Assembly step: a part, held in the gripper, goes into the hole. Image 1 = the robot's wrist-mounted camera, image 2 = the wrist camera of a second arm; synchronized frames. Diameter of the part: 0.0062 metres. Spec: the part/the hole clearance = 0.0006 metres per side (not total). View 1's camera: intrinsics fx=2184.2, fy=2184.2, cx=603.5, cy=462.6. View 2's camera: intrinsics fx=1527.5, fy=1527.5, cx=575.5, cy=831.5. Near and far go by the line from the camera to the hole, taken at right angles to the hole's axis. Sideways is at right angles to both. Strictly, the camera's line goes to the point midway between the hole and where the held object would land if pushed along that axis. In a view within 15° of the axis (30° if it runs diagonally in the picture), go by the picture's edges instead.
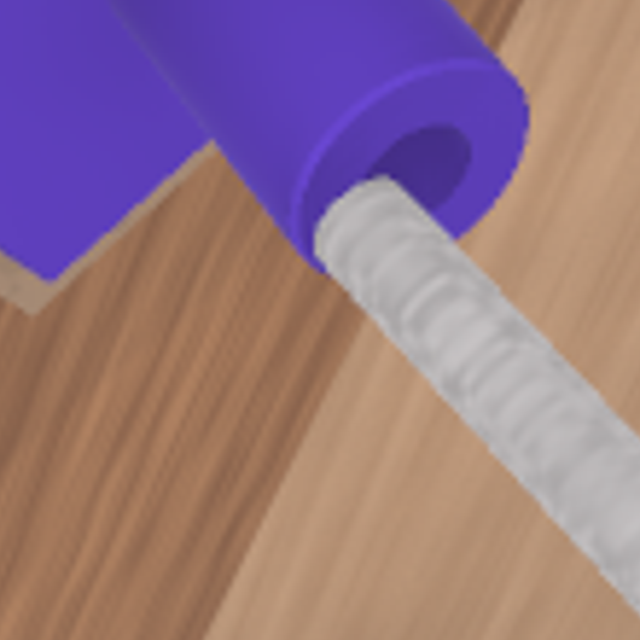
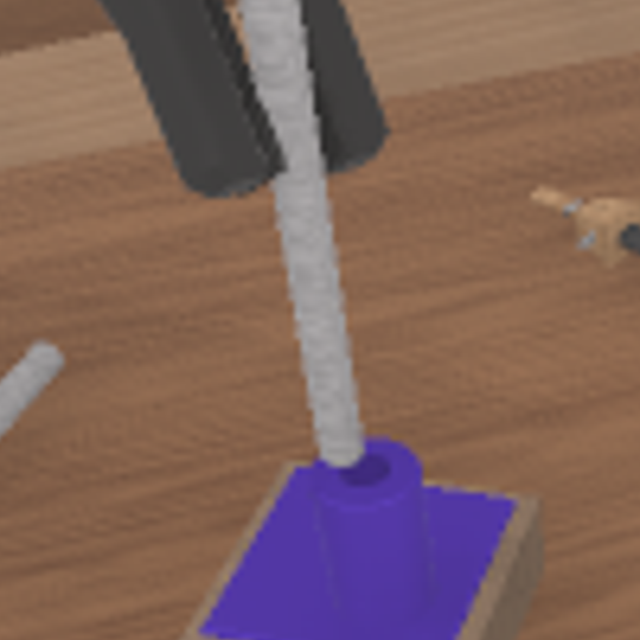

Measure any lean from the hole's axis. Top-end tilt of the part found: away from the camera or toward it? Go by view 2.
The top end is tilted 6° toward the camera.

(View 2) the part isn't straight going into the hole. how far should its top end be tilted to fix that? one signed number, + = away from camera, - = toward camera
+6°

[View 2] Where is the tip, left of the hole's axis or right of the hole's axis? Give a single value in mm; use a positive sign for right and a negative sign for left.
-2.7

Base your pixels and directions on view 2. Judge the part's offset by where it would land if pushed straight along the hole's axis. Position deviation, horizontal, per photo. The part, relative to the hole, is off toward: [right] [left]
Left
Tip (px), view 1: (358, 221)
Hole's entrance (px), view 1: (415, 176)
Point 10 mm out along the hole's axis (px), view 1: (510, 292)
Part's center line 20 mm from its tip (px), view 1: (582, 464)
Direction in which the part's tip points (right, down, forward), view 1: [-0.63, -0.67, 0.39]
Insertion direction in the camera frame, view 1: [-0.56, -0.69, 0.46]
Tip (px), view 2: (341, 450)
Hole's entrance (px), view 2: (364, 470)
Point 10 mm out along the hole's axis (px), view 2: (354, 410)
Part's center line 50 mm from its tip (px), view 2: (288, 117)
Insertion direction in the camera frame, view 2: [0.03, 0.62, 0.78]
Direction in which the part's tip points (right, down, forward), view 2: [-0.01, 0.54, 0.84]
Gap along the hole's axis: 1.2 mm
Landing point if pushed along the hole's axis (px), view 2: (342, 457)
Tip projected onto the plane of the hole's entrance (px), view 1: (348, 208)
